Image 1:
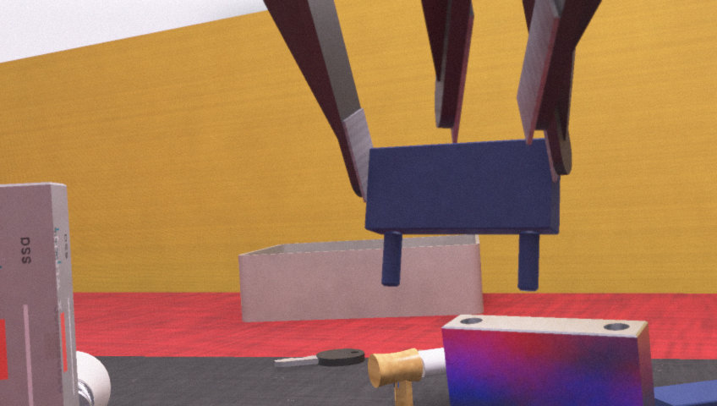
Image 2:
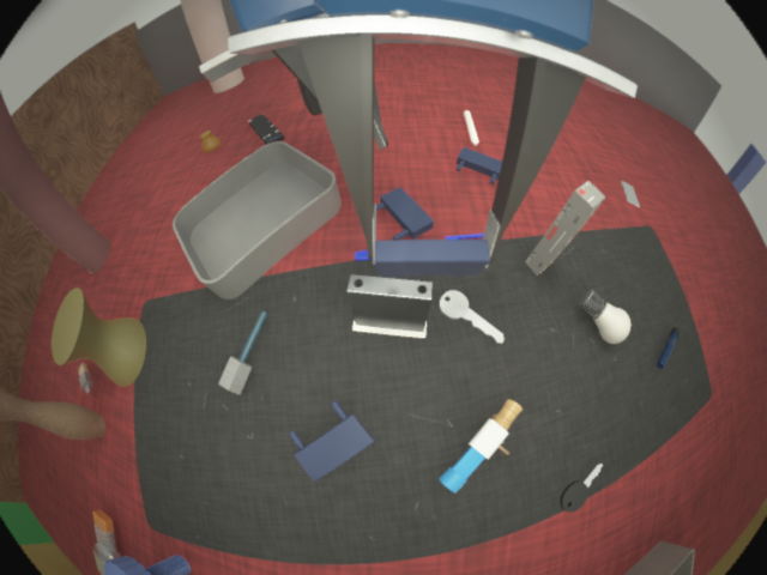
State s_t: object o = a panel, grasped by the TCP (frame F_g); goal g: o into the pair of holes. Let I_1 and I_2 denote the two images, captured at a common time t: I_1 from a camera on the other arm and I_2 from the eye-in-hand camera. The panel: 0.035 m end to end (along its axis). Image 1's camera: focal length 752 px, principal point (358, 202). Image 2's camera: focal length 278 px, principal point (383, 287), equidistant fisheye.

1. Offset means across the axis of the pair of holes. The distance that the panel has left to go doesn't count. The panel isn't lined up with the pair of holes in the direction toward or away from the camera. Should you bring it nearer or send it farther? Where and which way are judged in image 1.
Nearer
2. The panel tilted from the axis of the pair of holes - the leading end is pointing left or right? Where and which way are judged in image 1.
Left
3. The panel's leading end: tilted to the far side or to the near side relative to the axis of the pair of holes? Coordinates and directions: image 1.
Near side
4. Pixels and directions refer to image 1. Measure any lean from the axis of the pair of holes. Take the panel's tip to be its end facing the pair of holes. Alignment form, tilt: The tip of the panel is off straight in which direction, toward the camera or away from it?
The tip is off straight by 17.4° toward the camera.
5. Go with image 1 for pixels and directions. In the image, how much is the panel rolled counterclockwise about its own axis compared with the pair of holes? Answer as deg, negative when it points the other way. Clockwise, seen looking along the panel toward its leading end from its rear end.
+6.2
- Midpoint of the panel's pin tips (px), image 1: (456, 288)
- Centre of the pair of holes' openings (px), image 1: (539, 323)
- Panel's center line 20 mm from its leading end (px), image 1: (459, 205)
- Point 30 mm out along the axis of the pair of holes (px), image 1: (526, 195)
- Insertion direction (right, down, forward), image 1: [0.12, 0.99, 0.10]
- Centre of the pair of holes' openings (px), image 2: (390, 286)
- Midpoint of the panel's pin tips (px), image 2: (426, 274)
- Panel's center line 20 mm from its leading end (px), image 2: (430, 261)
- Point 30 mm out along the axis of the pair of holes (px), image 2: (389, 250)
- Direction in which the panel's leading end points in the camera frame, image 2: [0.07, 0.23, 0.97]
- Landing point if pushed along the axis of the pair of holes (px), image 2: (424, 283)
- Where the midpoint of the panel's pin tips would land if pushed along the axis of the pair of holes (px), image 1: (460, 325)
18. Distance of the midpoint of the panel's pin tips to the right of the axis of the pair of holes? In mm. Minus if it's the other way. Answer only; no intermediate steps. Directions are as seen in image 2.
+18.5
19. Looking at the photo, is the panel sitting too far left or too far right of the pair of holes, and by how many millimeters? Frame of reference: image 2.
Too far right, 18.5 mm
